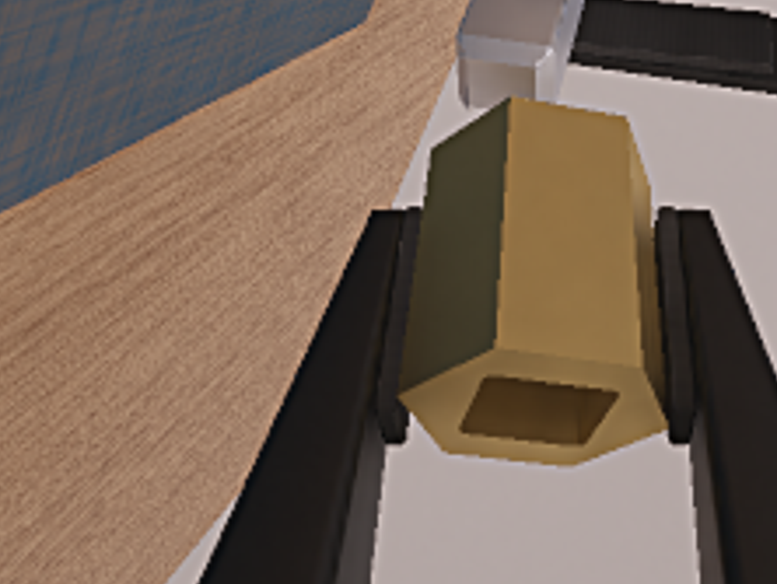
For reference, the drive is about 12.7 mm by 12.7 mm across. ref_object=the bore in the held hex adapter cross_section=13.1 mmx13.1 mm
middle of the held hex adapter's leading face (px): (542, 164)
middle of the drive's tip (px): (501, 87)
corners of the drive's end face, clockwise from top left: (458, 51), (541, 63), (542, 122), (463, 110)
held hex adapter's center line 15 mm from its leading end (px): (539, 284)
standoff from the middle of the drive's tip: 8 mm
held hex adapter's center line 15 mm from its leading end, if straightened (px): (513, 276)
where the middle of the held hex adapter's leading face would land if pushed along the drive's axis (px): (556, 114)
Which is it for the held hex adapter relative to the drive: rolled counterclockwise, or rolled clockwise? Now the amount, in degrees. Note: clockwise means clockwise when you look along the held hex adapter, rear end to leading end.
16° clockwise
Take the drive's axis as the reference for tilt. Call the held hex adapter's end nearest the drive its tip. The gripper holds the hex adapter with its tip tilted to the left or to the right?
The tip is tilted to the left.
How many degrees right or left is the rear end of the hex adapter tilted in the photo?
12° right.
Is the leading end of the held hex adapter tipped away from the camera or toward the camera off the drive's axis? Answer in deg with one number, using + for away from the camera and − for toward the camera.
-2
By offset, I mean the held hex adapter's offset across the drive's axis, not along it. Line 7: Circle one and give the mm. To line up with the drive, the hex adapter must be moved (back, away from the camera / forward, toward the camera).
Forward, toward the camera, 2 mm
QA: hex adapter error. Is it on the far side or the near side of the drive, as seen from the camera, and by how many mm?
Far side, 2 mm
